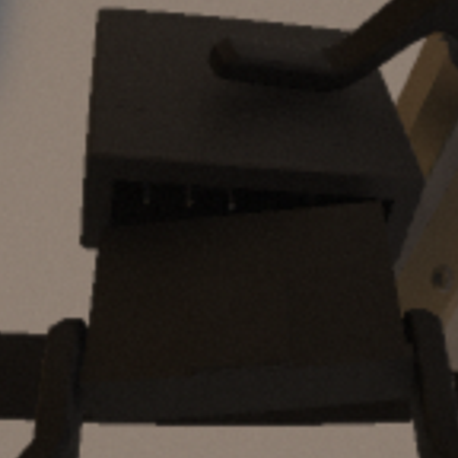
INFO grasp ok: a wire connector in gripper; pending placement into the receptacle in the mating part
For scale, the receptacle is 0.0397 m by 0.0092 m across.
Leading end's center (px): [242, 234]
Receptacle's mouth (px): [252, 215]
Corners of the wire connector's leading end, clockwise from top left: [99, 226], [381, 199], [381, 241], [113, 266]
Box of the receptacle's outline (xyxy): [109, 179, 394, 247]
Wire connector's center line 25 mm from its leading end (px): [246, 383]
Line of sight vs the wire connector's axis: 47°
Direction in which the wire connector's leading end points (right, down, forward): [0.00, -0.74, 0.67]
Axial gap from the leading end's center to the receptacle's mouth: 2 mm
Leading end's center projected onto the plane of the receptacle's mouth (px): [241, 224]
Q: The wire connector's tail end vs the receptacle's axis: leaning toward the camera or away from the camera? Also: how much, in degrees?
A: Away, 5°
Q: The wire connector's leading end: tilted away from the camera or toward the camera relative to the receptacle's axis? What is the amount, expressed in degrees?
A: Toward, 5°
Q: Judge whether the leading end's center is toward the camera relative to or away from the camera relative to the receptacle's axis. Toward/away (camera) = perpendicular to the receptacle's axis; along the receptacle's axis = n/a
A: Away
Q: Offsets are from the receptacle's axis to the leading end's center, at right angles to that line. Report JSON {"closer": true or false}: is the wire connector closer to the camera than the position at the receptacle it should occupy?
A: {"closer": false}
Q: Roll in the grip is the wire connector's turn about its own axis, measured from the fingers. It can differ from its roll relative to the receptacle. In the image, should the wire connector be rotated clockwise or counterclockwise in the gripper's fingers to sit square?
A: clockwise
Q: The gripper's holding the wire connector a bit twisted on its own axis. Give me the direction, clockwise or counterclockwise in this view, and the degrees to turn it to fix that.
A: Clockwise, 6°
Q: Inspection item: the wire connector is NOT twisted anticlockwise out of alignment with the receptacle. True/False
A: False
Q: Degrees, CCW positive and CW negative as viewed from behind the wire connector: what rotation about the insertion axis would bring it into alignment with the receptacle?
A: -16°
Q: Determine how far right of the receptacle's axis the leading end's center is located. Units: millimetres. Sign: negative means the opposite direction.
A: -2
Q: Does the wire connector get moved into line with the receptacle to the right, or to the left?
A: right
